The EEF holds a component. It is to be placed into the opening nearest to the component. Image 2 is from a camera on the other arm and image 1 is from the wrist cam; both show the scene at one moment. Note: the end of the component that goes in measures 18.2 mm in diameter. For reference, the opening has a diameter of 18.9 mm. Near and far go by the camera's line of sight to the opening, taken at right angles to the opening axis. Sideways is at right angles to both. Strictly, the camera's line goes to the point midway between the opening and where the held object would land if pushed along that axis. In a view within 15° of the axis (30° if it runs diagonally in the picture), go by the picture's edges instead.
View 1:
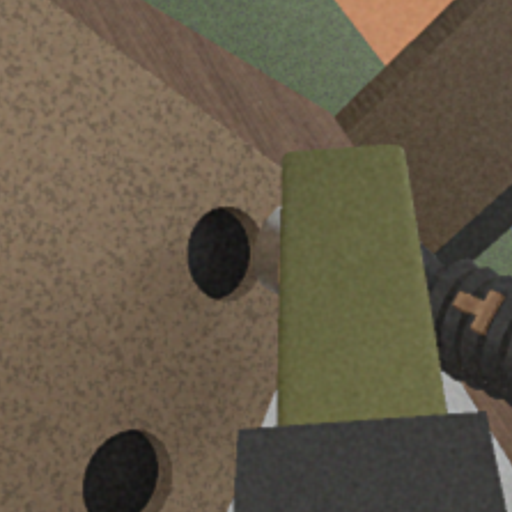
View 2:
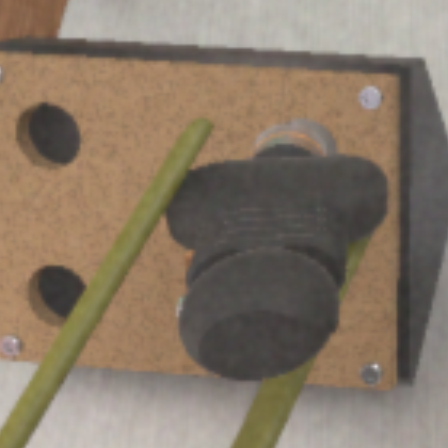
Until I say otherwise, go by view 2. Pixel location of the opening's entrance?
[304, 152]

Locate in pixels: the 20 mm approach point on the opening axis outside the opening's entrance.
[270, 172]

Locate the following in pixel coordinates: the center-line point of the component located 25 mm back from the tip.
[281, 200]

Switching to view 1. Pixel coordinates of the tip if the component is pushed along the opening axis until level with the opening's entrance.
[241, 243]

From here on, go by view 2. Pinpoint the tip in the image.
[289, 153]

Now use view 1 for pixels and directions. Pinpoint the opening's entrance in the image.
[226, 253]

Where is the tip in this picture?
[283, 244]

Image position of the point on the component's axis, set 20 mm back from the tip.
[365, 279]

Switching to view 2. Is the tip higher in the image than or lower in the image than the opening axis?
Higher

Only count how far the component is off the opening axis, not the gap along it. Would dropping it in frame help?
Yes

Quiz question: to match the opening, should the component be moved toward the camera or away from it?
Away from it

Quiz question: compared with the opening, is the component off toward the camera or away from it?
Toward it

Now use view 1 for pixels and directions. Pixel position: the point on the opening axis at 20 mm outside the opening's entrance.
[290, 255]

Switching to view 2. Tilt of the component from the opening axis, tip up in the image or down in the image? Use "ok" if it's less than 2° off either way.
Up

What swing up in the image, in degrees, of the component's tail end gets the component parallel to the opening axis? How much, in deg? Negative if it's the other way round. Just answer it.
20

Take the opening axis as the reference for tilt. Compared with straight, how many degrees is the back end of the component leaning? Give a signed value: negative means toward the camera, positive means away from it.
-11°

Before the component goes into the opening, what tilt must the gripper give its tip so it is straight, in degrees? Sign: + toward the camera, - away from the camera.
+11°

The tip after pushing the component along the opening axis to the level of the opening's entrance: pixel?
[312, 141]
